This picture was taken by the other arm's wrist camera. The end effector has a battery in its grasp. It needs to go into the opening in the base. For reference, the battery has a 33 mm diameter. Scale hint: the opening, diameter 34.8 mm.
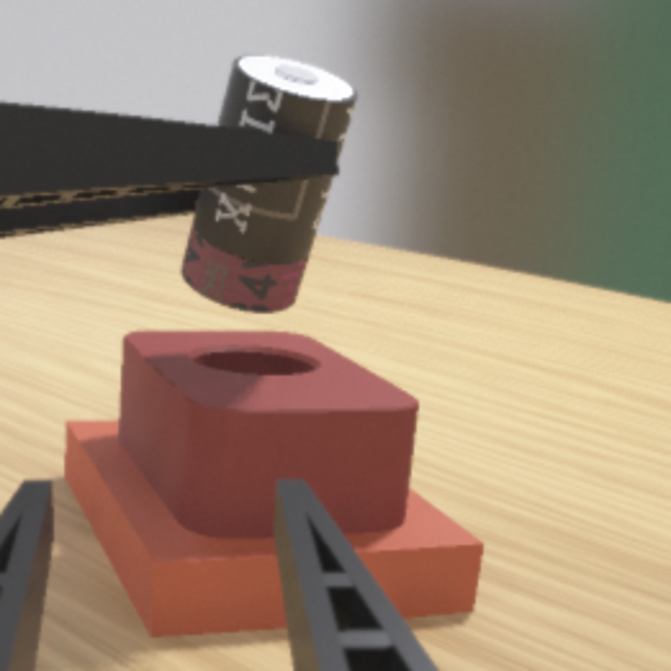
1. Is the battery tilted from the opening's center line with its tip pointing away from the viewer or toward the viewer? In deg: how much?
17 degrees away

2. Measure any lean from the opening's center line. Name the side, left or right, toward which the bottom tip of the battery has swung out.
left

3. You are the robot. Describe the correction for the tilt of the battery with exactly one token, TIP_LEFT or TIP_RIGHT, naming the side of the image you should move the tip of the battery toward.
TIP_RIGHT

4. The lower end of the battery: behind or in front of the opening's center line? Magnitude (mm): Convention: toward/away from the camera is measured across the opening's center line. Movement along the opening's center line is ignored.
Unclear from this view: probably between 13.0 mm in front and 2.0 mm behind. I'd look again from closer, or from another side.
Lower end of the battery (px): [238, 283]
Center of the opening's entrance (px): [254, 359]
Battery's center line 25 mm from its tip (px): [261, 202]
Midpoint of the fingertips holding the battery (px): [295, 176]
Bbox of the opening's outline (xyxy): [193, 346, 315, 373]
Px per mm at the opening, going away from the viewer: 0.8
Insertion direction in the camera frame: [-0.06, 0.97, 0.25]
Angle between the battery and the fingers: 96 degrees
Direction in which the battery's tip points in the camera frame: [-0.21, 0.82, 0.53]
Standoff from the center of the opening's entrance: 21.5 mm
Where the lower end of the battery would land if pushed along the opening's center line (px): [233, 359]
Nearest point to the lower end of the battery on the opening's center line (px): [259, 283]
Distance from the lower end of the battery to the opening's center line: 6.5 mm
